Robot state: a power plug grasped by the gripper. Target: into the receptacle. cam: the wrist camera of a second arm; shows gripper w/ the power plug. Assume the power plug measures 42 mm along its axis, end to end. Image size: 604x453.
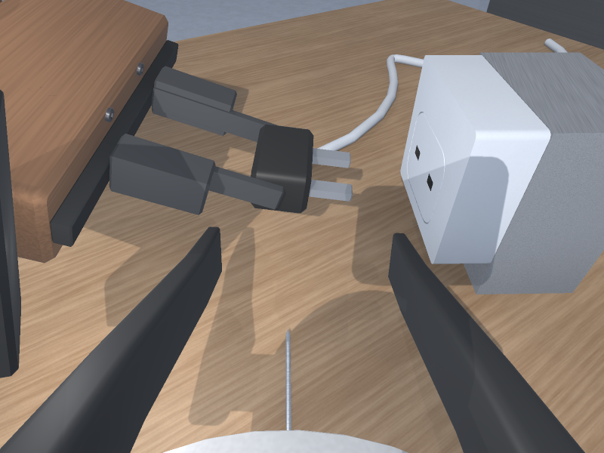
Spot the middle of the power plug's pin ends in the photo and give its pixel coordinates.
(350, 176)

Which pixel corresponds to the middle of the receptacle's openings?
(423, 167)

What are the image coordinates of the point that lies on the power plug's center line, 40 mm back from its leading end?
(259, 164)

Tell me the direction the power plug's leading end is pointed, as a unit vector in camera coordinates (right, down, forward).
[0.99, 0.11, 0.05]

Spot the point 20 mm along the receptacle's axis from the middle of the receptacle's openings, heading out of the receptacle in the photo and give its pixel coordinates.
(377, 167)

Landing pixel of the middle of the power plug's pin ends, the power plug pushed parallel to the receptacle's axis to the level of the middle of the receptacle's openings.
(421, 175)

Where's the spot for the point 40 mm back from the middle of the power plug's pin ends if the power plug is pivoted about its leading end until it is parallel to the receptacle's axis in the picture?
(258, 176)

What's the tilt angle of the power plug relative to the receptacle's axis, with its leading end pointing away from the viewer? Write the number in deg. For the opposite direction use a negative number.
0

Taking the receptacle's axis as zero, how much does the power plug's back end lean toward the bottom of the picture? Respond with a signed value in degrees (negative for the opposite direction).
-7

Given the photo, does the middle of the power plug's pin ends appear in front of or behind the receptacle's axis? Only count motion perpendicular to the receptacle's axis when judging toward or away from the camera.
behind

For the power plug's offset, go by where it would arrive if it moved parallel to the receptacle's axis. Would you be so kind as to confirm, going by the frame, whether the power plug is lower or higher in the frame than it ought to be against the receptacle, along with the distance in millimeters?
Lower, 3.7 mm

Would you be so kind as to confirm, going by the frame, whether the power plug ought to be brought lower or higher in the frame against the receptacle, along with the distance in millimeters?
Higher, 3.7 mm

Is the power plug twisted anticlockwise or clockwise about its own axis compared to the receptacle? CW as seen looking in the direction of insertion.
clockwise

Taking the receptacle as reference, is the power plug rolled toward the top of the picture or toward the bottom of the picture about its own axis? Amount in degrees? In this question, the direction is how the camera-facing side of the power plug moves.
down, 4°
